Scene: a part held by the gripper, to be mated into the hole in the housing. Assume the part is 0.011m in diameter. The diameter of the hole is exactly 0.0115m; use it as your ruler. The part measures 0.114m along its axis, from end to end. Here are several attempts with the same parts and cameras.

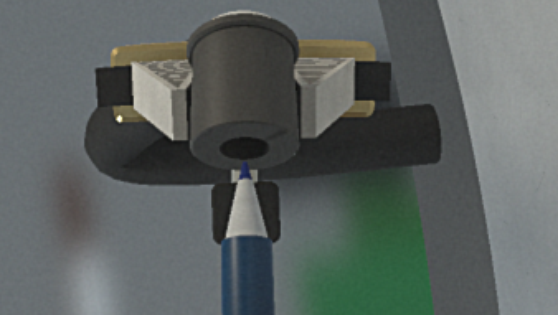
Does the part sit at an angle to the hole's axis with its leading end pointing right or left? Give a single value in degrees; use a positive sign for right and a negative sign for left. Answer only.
0
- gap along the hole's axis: 3 mm

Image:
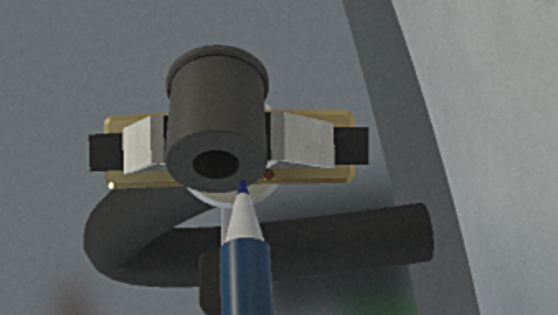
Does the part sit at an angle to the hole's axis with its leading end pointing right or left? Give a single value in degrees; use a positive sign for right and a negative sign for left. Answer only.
-1
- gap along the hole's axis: 4 mm

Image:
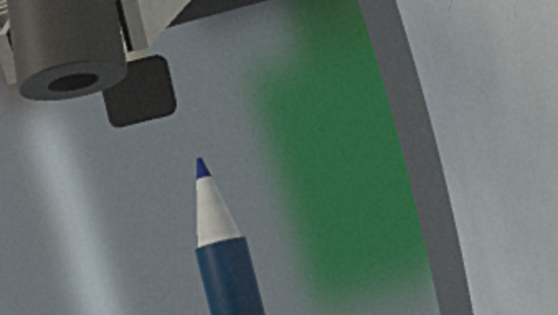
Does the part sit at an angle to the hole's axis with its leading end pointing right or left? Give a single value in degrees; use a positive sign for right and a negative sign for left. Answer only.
-1
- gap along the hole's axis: 23 mm
